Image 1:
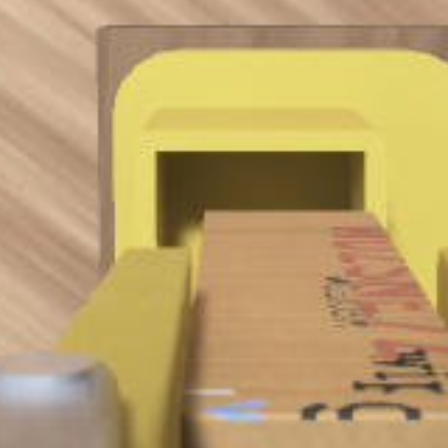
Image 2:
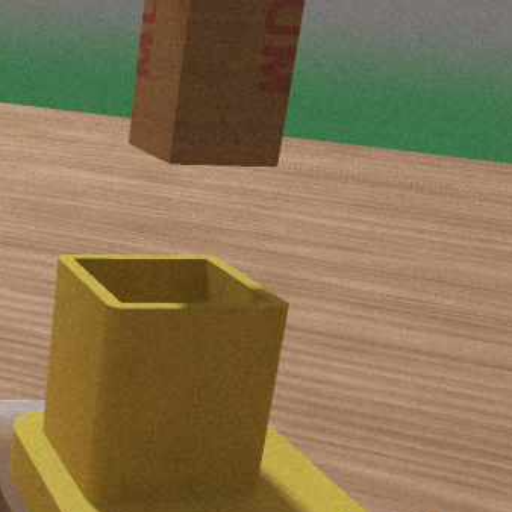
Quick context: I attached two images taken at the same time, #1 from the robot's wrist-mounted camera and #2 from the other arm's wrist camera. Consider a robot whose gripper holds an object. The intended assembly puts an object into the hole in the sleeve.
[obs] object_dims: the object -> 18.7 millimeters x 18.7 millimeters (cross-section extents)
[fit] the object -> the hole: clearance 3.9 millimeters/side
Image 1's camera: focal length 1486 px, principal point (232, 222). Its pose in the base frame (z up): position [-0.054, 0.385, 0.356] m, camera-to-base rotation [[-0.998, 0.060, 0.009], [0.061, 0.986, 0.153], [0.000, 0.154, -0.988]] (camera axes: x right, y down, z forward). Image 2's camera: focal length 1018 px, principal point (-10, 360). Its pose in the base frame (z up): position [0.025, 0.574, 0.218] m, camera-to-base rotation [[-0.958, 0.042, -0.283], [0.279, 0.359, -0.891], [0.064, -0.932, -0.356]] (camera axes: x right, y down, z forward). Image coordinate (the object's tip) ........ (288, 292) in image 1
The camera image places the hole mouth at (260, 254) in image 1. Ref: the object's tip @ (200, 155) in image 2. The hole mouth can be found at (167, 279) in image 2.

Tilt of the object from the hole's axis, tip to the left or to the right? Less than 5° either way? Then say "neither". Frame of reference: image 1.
neither
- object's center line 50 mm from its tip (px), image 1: (311, 418)
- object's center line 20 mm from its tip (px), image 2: (217, 30)
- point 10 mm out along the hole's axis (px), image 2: (174, 223)
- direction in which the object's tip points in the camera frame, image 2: [-0.06, 0.93, 0.36]
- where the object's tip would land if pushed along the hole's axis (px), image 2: (183, 279)
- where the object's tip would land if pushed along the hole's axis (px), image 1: (281, 258)

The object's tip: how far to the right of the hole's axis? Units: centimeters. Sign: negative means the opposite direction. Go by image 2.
+0.27

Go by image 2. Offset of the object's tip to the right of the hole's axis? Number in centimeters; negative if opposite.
+0.27

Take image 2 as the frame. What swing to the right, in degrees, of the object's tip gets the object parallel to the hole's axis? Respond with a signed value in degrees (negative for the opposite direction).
0
